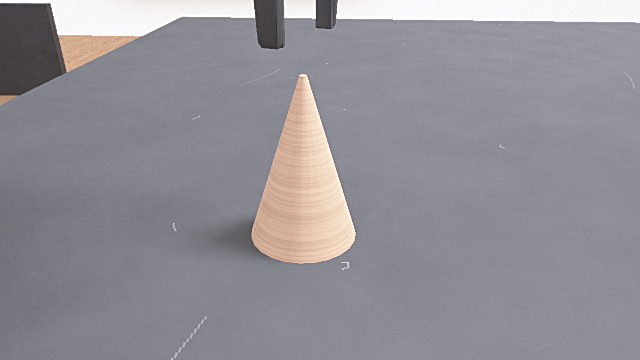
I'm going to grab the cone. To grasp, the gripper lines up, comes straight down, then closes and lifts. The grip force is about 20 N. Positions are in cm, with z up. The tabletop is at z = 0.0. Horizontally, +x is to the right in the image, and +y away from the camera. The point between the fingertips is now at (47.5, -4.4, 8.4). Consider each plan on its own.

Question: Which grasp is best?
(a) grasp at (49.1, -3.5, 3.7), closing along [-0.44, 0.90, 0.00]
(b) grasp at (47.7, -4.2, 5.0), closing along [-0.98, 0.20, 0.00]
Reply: (b)

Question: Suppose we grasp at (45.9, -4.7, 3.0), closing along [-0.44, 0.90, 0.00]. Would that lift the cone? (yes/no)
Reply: no

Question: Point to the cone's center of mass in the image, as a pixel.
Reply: (303, 195)

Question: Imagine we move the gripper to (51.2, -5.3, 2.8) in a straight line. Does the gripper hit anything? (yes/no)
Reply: no

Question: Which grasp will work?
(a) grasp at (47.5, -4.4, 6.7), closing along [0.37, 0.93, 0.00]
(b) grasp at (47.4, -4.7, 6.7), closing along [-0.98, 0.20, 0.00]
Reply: (a)

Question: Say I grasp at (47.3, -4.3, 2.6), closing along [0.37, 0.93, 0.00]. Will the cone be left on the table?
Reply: No.

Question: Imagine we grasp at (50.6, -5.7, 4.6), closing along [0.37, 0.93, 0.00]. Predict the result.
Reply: The fingers miss it, and close on air.

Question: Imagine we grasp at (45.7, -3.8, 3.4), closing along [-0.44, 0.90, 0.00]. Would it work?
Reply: No
